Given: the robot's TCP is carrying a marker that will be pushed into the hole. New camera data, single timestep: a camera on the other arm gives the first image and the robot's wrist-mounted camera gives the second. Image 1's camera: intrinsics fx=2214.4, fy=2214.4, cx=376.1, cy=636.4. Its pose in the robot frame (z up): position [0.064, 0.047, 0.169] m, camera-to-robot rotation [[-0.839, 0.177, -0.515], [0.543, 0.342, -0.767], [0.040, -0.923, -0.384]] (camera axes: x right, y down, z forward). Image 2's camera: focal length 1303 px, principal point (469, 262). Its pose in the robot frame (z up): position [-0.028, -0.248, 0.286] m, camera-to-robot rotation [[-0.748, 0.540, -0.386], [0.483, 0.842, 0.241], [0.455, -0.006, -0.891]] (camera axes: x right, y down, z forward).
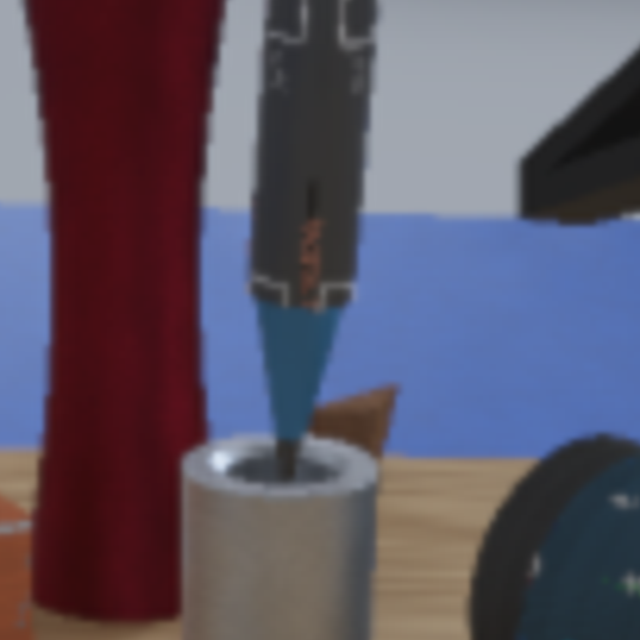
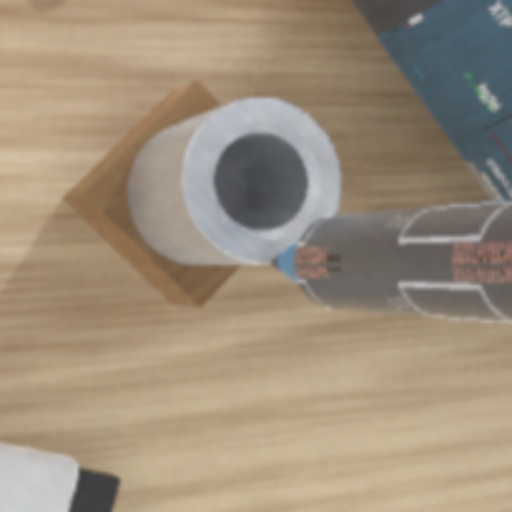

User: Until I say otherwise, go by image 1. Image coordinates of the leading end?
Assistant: (286, 481)

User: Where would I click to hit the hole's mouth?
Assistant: (281, 463)

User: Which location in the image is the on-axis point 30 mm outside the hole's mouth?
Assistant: (286, 263)

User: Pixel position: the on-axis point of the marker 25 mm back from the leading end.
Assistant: (299, 309)

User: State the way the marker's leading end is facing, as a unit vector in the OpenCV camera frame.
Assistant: [-0.09, 0.92, 0.39]

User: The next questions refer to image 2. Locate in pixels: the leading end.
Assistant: (275, 262)

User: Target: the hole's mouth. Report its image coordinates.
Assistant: (264, 180)

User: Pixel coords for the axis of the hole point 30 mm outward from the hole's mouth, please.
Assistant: (325, 169)

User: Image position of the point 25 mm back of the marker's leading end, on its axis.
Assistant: (333, 262)

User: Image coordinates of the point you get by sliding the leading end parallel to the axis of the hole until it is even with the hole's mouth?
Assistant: (271, 262)

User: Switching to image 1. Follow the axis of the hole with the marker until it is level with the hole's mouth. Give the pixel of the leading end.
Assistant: (285, 494)

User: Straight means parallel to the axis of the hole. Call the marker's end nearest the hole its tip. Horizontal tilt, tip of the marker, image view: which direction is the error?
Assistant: Left

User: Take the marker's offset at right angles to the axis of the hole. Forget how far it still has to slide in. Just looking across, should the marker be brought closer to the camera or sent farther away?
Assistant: farther away

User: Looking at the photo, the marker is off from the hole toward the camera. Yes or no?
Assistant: Yes

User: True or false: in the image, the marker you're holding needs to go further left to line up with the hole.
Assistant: True

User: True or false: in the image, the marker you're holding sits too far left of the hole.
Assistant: False

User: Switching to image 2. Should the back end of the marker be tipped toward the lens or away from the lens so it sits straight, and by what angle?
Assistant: Toward the lens, 3°

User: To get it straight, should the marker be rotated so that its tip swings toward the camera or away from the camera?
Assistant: Away from the camera
